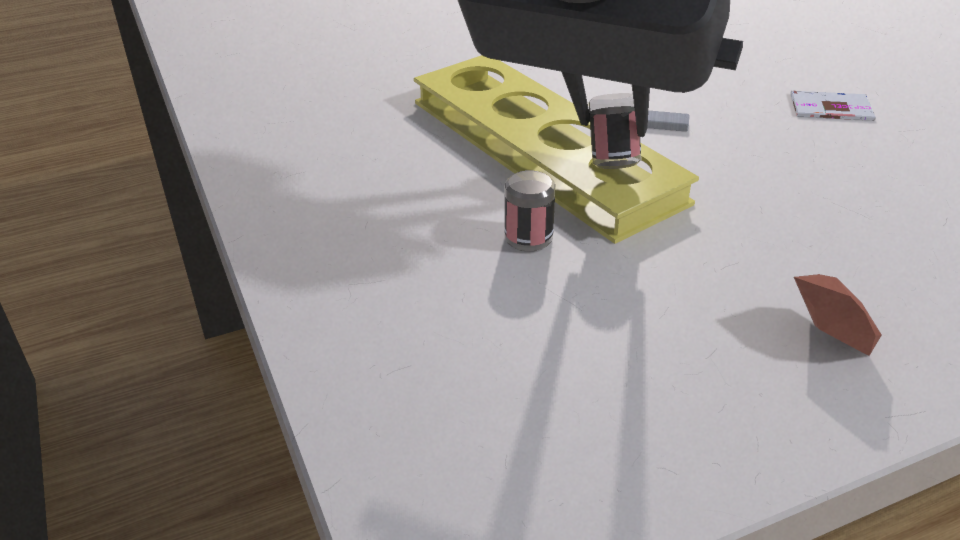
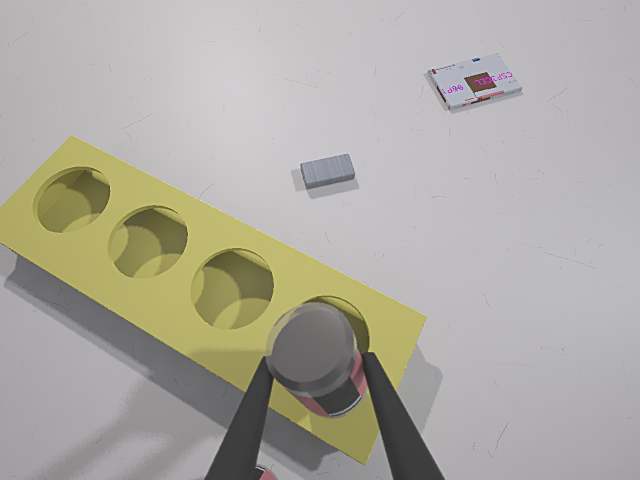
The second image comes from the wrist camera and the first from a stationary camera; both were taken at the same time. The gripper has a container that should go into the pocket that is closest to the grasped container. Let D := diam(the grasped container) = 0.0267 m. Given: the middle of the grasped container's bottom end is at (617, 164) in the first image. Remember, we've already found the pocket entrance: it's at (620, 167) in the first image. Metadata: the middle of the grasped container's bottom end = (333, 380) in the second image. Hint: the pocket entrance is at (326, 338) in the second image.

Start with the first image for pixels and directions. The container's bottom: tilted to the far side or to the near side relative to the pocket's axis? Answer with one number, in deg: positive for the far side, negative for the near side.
-20
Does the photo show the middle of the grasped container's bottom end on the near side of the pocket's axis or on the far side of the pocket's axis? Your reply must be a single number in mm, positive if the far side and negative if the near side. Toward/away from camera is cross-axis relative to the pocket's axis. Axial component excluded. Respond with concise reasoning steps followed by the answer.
Bottom at (617, 164), pocket at (620, 167)
Gap along the axis ≈ 11.4 mm
Pushed straight in, it lands at (615, 181)
Its miss has a component of 15.1 px to the near side
Scale that way ≈ 0.95 px/mm
Offset = 15.1 / 0.95 = 15.9 mm
Answer: -15.9
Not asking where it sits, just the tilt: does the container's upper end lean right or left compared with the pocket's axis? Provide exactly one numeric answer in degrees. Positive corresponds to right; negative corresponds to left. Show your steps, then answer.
Bottom at (617, 164)
30 mm back along its center line: (613, 110)
If it were straight, that would be at (621, 116)
The difference has a component of 8.5 px left
At about 1.88 px/mm, that's 8.5 / 1.88 = 4.5 mm
Its upper end leans asin(4.5 / 30) = 9° that way, so its bottom points right
Answer: -9
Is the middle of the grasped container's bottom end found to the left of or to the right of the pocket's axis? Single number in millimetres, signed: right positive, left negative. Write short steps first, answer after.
Bottom at (617, 164), pocket at (620, 167)
Gap along the axis ≈ 11.4 mm
Pushed straight in, it lands at (615, 181)
Its miss has a component of 3.5 px left
Scale that way ≈ 1.79 px/mm
Offset = 3.5 / 1.79 = 2.0 mm
Answer: -2.0
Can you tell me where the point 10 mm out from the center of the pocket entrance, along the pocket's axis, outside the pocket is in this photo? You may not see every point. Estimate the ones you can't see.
(621, 152)
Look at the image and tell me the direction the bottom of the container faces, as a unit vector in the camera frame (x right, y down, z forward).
[0.10, 0.95, 0.30]
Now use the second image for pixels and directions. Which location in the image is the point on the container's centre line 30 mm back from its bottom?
(313, 350)
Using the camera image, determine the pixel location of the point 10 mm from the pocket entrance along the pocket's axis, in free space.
(326, 336)
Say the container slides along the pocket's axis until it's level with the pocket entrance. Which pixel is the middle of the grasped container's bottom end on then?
(332, 379)
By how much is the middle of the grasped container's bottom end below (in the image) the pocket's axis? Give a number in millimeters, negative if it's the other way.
15.8
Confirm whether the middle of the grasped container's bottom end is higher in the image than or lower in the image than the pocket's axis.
Lower
